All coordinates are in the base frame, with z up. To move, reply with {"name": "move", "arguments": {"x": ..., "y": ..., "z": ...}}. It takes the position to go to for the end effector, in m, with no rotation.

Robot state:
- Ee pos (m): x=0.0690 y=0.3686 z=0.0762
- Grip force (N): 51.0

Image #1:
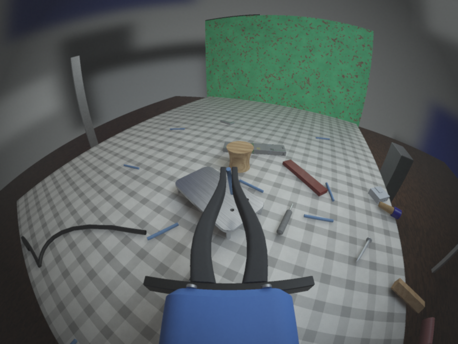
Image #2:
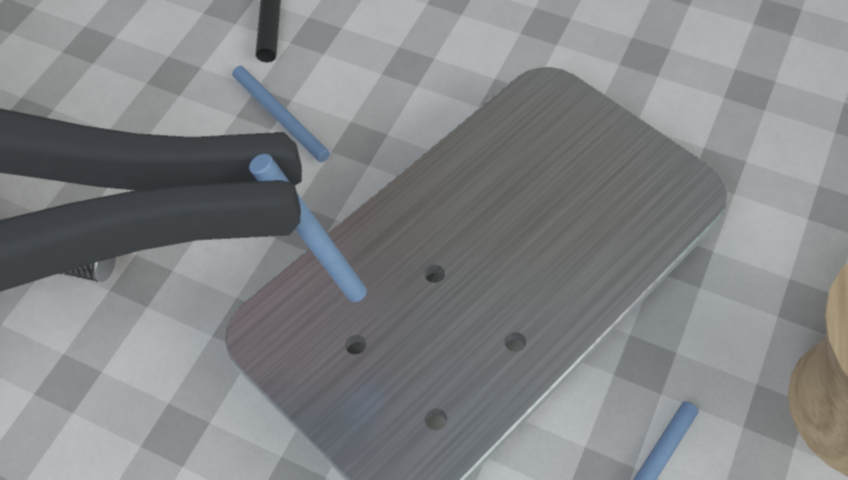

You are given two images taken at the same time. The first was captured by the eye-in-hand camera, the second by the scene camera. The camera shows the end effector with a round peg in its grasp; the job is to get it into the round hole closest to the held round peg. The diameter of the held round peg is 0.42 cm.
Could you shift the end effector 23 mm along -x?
{"name": "move", "arguments": {"x": 0.0460, "y": 0.3686, "z": 0.0762}}
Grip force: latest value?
51.0 N
